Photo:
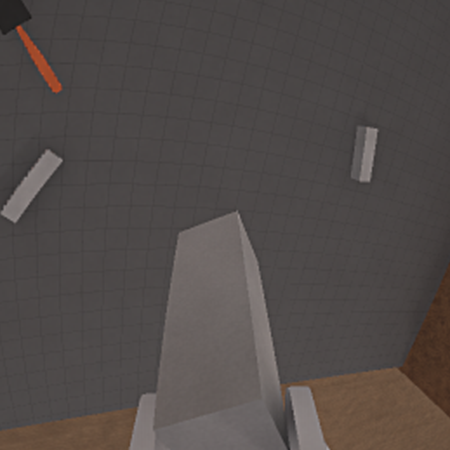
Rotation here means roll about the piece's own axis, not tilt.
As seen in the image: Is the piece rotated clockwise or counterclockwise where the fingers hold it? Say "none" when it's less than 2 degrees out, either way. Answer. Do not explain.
counterclockwise

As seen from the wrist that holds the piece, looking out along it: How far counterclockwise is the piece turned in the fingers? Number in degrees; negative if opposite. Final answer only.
+19
